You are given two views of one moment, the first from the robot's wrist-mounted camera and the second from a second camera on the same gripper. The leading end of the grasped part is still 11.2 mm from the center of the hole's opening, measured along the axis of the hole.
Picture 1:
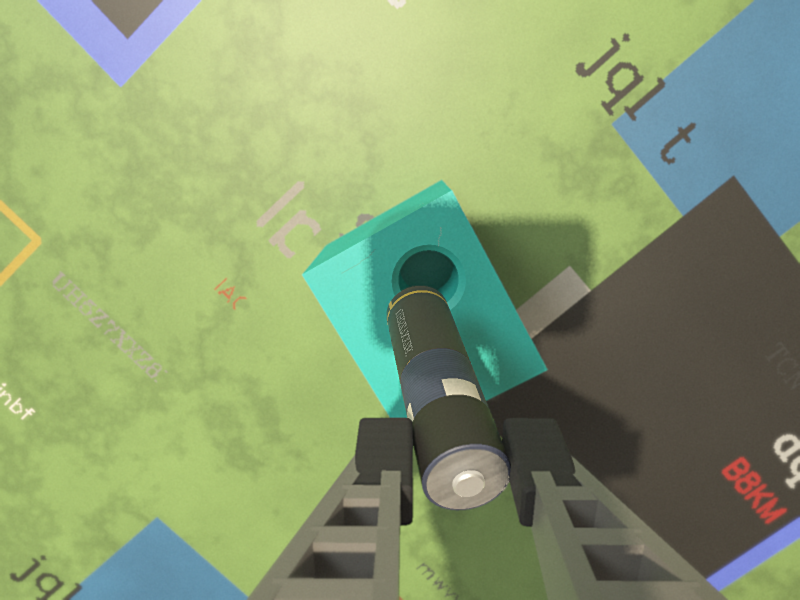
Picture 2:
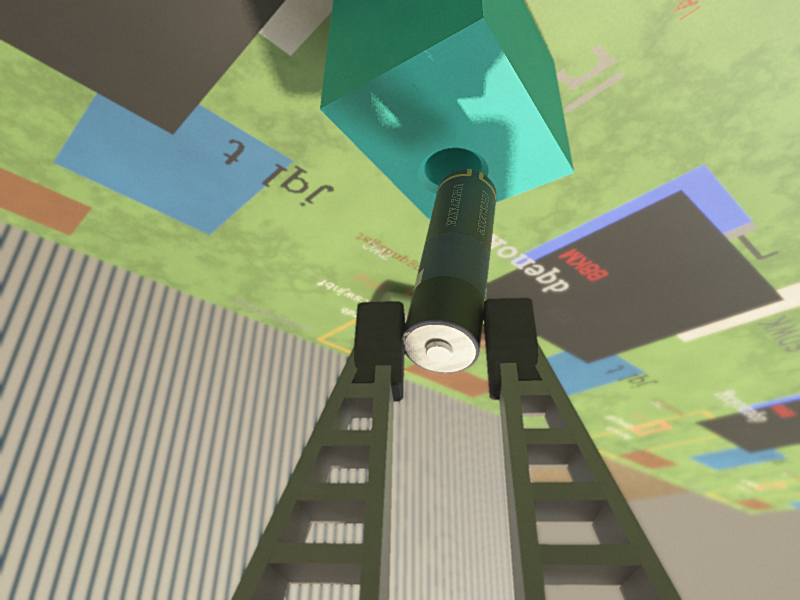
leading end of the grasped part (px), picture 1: (417, 312)
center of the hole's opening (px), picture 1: (428, 281)
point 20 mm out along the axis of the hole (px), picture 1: (432, 302)
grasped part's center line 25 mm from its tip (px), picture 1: (437, 380)
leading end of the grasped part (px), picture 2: (466, 194)
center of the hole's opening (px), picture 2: (453, 173)
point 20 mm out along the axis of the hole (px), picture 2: (455, 235)
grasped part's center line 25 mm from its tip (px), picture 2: (455, 260)
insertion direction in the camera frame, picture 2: [0.02, -0.86, 0.51]
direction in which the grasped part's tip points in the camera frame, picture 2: [0.18, -0.69, 0.70]
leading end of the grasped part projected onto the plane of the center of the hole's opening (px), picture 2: (464, 159)
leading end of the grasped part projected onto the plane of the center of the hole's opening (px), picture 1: (416, 299)
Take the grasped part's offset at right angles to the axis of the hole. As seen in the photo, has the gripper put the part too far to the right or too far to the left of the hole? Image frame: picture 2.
It has put it too far to the right.
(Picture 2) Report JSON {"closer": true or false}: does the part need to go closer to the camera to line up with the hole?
{"closer": false}
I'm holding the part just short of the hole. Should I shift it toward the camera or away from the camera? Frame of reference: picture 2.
I should shift it away from the camera.
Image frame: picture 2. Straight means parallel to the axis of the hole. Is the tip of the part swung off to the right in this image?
Yes.
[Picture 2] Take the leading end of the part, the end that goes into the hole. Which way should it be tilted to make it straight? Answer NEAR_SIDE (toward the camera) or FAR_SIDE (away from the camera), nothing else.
NEAR_SIDE
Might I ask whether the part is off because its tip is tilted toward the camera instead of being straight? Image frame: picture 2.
No
